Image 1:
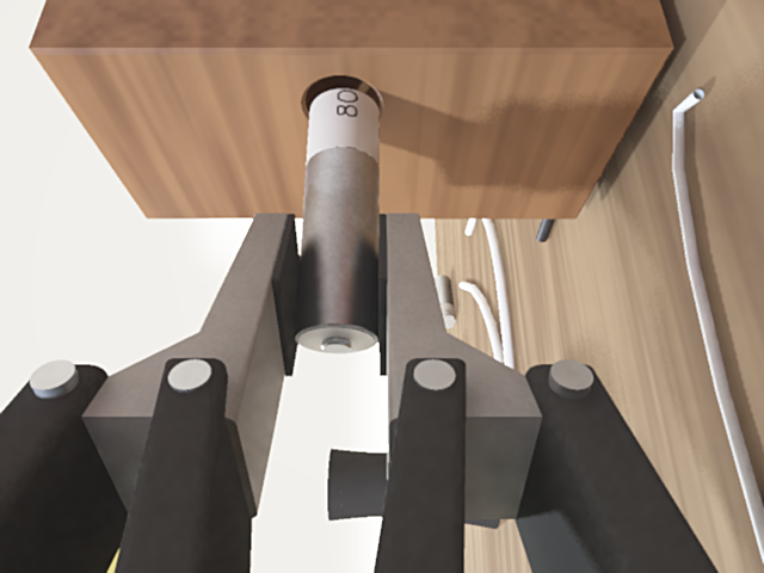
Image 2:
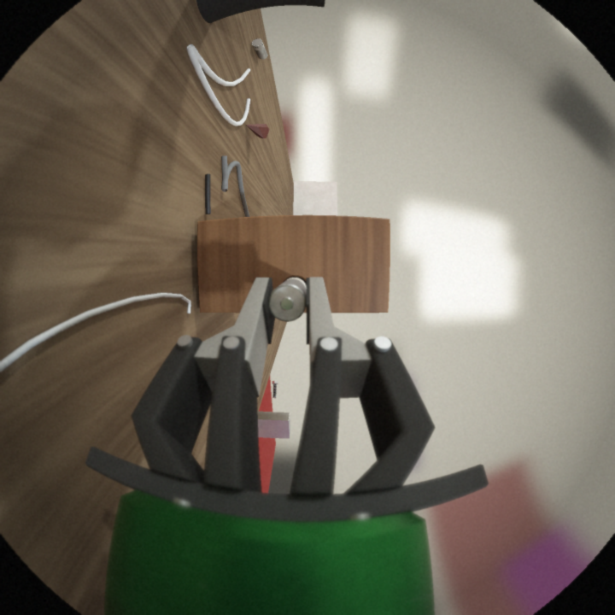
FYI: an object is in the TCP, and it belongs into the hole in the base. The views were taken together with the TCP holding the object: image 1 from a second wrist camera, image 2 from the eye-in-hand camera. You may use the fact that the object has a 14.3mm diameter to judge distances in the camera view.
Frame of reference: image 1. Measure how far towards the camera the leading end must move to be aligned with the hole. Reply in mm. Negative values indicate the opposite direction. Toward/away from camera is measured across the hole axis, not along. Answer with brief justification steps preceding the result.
Leading end at (345, 112), hole at (342, 106)
Gap along the axis ≈ 1.7 mm
Pushed straight in, it lands at (345, 106)
Its miss has a component of 0.2 px towards the camera
Scale that way ≈ 3.43 px/mm
Offset = 0.2 / 3.43 = 0.1 mm
Final answer: -0.1
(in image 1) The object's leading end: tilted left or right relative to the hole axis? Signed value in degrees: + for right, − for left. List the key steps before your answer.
Leading end at (345, 112)
50 mm back along its center line: (336, 341)
If it were straight, that would be at (336, 341)
The difference has a component of 0.0 px left
At about 5.94 px/mm, that's 0.0 / 5.94 = 0.0 mm
Its back end leans asin(0.0 / 50) = 0° that way
Final answer: 0
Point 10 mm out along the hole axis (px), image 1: (341, 144)
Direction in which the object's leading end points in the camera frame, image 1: [0.00, -0.90, 0.43]
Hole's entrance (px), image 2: (295, 289)
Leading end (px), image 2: (294, 289)
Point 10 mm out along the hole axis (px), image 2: (294, 291)
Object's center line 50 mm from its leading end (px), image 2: (287, 303)
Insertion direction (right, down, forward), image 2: [0.00, -0.18, 0.98]
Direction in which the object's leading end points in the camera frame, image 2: [0.00, -0.18, 0.98]
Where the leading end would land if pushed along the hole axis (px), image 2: (294, 289)
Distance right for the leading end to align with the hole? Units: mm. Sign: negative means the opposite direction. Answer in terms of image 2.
0.6
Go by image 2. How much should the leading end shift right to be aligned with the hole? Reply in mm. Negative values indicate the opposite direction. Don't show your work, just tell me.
0.6
